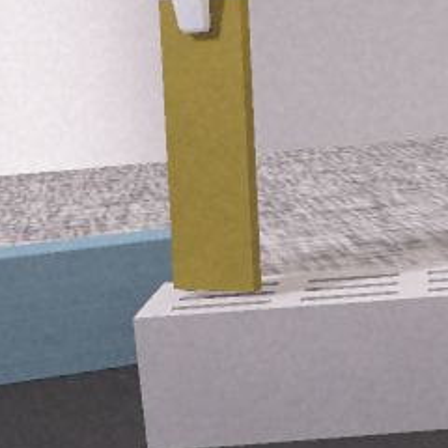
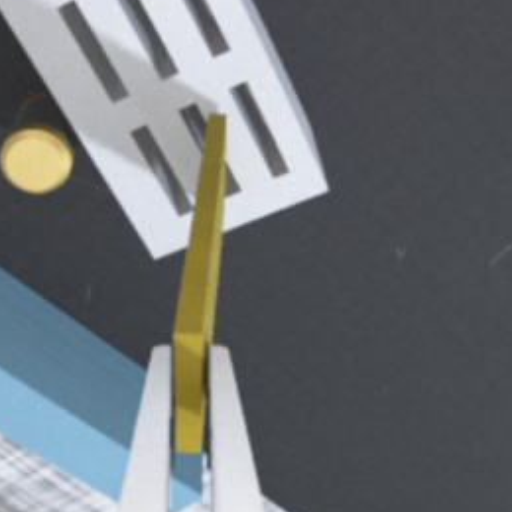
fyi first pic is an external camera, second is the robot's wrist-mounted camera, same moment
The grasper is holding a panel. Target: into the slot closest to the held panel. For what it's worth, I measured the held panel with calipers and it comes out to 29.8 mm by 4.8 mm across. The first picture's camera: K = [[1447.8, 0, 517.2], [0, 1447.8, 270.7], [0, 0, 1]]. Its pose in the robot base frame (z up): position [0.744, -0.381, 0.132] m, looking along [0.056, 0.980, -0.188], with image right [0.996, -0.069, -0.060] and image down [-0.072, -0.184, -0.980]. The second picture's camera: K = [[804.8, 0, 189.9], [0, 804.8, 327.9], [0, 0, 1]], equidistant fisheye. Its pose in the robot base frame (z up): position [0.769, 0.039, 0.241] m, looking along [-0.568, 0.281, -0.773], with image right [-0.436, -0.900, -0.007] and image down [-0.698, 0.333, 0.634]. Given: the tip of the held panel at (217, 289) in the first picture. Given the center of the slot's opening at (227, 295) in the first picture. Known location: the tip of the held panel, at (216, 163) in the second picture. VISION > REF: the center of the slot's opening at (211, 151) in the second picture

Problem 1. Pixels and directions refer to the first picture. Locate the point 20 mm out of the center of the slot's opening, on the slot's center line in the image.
(221, 234)
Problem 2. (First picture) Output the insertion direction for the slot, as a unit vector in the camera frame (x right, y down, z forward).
[0.06, 0.98, 0.19]
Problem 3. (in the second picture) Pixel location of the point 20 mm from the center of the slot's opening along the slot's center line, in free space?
(212, 187)
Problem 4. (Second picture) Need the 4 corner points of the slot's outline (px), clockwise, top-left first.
(177, 110), (195, 102), (242, 191), (225, 198)
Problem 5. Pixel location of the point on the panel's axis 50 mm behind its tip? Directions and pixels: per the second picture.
(204, 266)
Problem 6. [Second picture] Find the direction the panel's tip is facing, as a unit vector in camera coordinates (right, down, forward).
[0.08, -0.63, 0.77]
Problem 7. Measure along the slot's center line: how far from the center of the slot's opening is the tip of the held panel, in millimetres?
2.2 mm
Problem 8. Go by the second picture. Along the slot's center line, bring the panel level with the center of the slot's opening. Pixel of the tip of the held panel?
(216, 159)
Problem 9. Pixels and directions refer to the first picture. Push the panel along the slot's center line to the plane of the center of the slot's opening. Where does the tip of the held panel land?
(218, 296)
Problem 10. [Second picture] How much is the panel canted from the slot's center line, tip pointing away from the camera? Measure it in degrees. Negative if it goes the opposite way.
0.6
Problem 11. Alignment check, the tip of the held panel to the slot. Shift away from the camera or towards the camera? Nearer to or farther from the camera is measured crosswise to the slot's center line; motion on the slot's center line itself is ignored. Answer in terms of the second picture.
towards
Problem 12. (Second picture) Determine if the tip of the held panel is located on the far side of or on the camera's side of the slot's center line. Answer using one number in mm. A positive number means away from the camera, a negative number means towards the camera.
2.4
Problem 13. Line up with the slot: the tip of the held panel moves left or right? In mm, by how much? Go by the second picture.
left, 1.5 mm
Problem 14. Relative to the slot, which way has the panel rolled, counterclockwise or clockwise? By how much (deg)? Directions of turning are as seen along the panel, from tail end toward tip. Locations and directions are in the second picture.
clockwise, 25.9°
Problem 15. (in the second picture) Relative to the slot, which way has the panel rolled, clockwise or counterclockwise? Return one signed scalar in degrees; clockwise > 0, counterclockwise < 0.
25.9
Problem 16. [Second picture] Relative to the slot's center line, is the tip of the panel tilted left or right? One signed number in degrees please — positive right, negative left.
4.4
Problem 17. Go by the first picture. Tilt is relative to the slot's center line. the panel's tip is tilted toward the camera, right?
yes
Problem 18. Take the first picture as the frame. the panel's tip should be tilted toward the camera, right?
no
